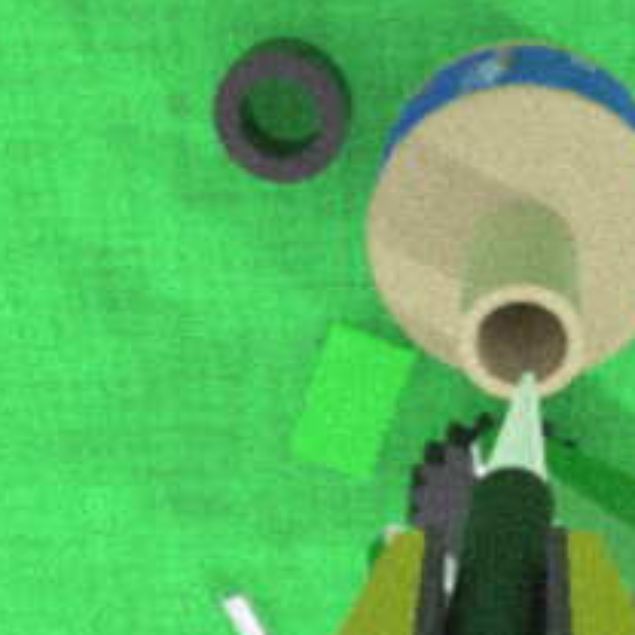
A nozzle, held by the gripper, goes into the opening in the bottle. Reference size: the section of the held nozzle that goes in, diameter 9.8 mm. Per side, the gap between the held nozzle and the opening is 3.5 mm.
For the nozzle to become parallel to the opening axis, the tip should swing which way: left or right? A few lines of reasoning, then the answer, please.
Tip at [528, 378]
50 mm back along its center line: [508, 534]
If it were straight, that would be at [528, 552]
The difference has a component of 20.5 px left
At about 7.59 px/mm, that's 20.5 / 7.59 = 2.7 mm
Its rear end leans asin(2.7 / 50) = 3° that way, so its tip points right
Answer: Left

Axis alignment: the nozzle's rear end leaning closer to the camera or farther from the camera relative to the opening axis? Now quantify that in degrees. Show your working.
If it were straight, the nozzle would be seen about 27° from end-on
It's seen about 24° from end-on
Its rear end leans 27 - 24 = 3° closer to the camera, so its tip points farther from the camera
Answer: 3° closer

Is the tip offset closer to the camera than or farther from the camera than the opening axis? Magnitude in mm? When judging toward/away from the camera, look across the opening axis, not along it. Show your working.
Tip at [528, 378], opening at [521, 344]
Gap along the axis ≈ 18.0 mm
Pushed straight in, it lands at [528, 331]
Its miss has a component of 13.1 px closer to the camera
Scale that way ≈ 5.12 px/mm
Offset = 13.1 / 5.12 = 2.6 mm
Answer: 2.6 mm closer

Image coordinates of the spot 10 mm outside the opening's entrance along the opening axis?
[521, 369]
